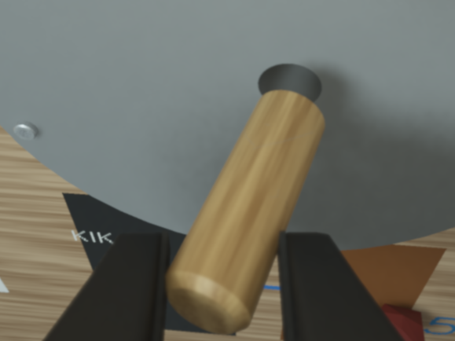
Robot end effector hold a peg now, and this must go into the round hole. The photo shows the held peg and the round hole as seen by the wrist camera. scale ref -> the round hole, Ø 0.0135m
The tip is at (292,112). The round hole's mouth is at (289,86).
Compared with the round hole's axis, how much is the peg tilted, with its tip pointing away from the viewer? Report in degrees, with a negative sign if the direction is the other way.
3

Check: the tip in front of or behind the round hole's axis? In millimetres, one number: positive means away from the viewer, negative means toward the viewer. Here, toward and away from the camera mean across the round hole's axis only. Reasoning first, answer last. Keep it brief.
Tip at (292,112), round hole at (289,86)
Gap along the axis ≈ 12.7 mm
Pushed straight in, it lands at (296,65)
Its miss has a component of 21.8 px toward the viewer
Scale that way ≈ 3.44 px/mm
Offset = 21.8 / 3.44 = 6.3 mm
So: -6.3

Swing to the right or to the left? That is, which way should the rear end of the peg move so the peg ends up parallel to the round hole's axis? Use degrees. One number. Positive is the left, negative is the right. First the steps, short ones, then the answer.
Tip at (292,112)
30 mm back along its center line: (230,248)
If it were straight, that would be at (280,265)
The difference has a component of 50.9 px to the left
At about 6.82 px/mm, that's 50.9 / 6.82 = 7.5 mm
Its rear end leans asin(7.5 / 30) = 14° that way, so its tip points to the right
So: -14

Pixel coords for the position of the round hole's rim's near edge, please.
(291,63)

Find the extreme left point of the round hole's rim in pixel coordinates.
(257,83)

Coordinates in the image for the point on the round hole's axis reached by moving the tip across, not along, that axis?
(285,133)
